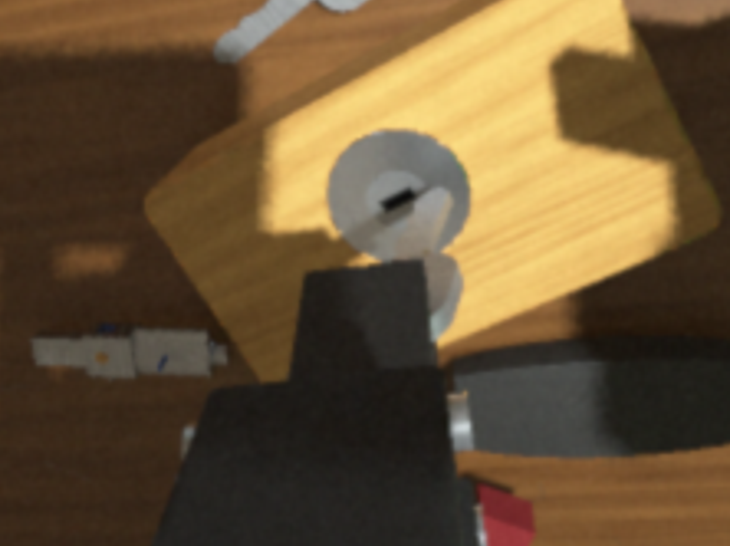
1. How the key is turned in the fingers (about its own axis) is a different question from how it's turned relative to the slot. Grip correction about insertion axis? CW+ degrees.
+14°
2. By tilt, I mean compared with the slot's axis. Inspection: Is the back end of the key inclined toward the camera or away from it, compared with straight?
The back end is inclined 5° away from the camera.
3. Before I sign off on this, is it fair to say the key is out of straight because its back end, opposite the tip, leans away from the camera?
Yes
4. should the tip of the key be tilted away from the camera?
yes
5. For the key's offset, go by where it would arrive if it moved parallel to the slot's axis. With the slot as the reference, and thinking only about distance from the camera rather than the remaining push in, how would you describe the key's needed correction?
Further from the camera
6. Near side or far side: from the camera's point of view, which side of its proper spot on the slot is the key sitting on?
Near side
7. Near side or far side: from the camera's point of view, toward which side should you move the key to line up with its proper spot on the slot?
Far side
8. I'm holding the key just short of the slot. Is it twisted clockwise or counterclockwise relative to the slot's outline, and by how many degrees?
Clockwise, 10 degrees.
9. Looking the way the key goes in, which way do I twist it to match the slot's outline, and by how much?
Counterclockwise, 10°
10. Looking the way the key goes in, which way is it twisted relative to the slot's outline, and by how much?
Clockwise, 10°
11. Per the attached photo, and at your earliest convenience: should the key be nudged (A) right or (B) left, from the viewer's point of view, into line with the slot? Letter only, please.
B
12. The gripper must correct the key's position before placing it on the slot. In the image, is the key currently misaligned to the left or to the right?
To the right
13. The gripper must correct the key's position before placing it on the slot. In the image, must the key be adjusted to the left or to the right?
To the left
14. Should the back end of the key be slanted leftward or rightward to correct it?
It should be slanted rightward.
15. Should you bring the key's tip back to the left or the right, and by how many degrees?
The left, 8°
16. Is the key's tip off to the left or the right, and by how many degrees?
The right, 8°
